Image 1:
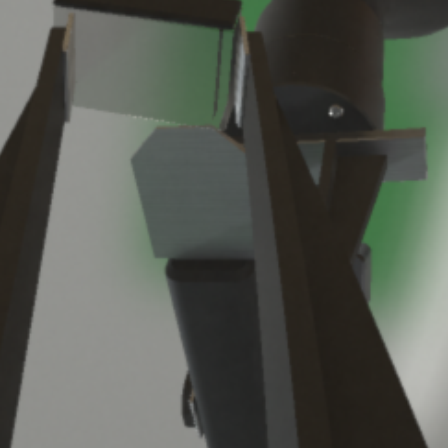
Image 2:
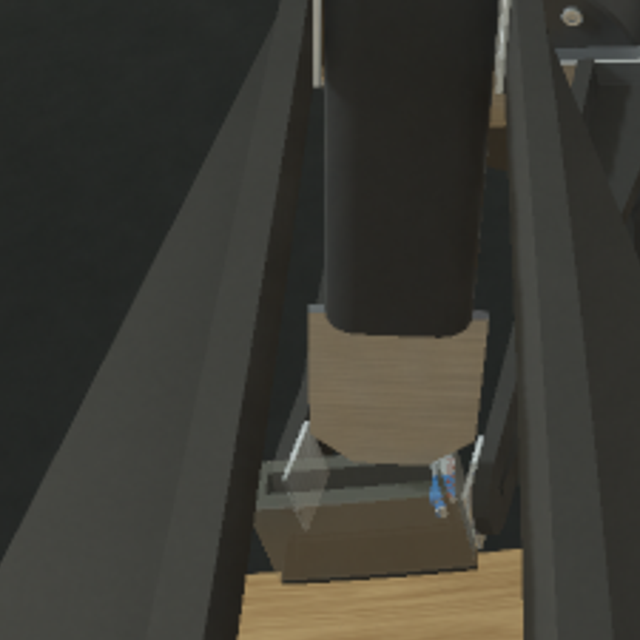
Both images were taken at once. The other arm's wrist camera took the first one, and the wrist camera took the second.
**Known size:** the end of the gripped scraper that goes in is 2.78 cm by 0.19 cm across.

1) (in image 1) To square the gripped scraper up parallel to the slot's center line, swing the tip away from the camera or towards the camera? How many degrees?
3 deg towards
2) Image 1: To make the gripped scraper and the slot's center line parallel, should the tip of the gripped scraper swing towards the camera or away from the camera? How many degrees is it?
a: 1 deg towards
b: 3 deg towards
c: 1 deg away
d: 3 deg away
b
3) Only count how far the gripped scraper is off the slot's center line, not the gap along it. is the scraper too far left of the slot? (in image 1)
no
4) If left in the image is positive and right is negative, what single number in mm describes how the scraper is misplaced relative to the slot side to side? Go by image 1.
-8.6 mm
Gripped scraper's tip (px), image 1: [183, 126]
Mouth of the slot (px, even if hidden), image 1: [145, 104]
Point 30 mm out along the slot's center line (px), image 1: [141, 209]
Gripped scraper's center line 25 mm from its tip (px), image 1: [201, 215]
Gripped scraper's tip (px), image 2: [391, 461]
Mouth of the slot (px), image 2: [350, 477]
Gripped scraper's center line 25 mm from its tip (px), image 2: [395, 367]
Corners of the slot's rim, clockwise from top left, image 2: [268, 473], [437, 458], [436, 479], [265, 494]
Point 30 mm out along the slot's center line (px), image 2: [311, 368]
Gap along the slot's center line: 5.5 mm
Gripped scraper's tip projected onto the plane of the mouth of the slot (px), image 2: [397, 480]
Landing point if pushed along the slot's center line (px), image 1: [184, 106]
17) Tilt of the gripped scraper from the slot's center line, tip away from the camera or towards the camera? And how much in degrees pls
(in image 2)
4 deg away
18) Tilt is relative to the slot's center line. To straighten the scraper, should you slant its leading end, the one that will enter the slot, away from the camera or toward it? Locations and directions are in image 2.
toward
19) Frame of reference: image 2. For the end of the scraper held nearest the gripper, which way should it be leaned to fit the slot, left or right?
left
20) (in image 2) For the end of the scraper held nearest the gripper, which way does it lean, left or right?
right
